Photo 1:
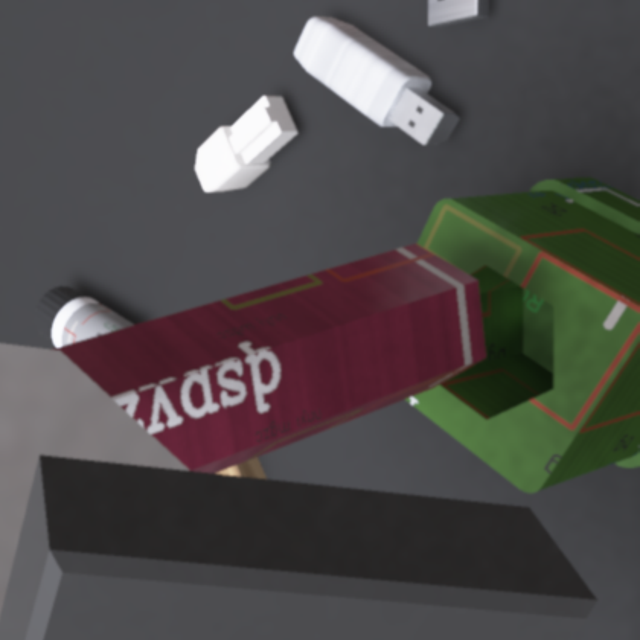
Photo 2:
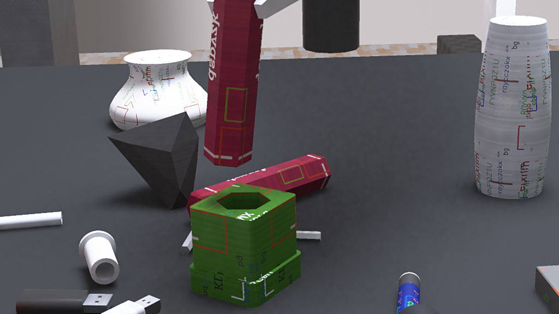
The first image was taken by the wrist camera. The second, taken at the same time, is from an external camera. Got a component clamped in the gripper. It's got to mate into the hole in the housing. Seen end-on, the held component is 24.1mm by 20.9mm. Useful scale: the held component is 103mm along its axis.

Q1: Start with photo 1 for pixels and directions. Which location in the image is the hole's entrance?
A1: (486, 343)
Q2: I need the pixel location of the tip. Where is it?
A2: (429, 315)
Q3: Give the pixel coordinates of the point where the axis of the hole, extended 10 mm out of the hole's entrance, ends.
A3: (450, 350)
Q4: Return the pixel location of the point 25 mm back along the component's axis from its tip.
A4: (316, 353)
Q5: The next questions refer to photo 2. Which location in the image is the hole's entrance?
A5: (243, 200)
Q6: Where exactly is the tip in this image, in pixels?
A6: (227, 159)
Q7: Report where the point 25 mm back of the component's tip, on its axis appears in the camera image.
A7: (230, 112)
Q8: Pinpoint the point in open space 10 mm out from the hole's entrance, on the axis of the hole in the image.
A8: (242, 182)
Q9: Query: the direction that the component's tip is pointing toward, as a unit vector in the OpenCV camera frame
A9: [-0.09, 0.92, 0.38]
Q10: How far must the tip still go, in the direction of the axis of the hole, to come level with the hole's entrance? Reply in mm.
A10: 21 mm
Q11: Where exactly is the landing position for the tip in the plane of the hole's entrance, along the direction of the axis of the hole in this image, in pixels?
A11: (229, 198)
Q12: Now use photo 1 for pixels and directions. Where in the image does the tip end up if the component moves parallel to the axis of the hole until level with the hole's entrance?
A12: (506, 301)
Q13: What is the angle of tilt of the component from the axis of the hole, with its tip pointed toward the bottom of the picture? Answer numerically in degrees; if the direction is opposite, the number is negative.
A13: -6.0
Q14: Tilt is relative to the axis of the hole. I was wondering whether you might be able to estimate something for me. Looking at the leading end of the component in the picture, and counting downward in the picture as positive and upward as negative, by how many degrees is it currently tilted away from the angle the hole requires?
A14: -6.0°
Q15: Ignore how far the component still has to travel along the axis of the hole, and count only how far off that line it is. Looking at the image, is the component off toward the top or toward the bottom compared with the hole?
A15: It's off toward the top of the image.
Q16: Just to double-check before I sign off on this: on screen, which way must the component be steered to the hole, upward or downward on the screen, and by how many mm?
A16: Downward, 7 mm
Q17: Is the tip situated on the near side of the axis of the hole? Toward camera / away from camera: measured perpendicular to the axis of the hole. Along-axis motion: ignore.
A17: Yes
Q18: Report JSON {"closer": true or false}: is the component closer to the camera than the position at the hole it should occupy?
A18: {"closer": true}
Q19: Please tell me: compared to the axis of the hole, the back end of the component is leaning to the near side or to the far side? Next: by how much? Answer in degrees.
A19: 5.1 degrees to the far side
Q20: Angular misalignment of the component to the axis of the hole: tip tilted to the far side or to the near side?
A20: Near side
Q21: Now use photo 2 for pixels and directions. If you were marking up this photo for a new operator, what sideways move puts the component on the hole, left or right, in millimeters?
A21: Right, 7 mm
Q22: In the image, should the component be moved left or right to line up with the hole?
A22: Right
